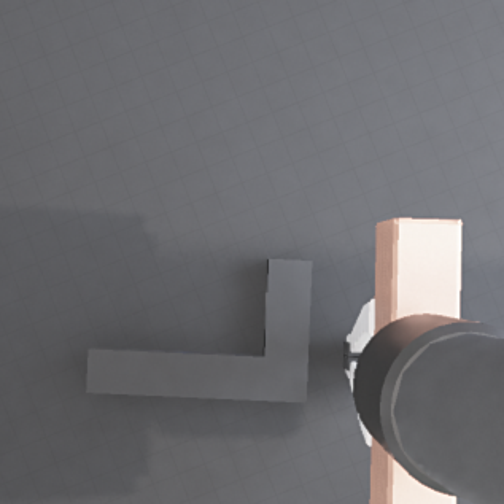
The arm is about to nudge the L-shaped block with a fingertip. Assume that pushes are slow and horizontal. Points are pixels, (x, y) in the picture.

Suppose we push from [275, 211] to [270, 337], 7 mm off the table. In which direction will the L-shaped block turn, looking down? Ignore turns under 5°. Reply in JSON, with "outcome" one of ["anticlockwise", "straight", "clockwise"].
{"outcome": "clockwise"}
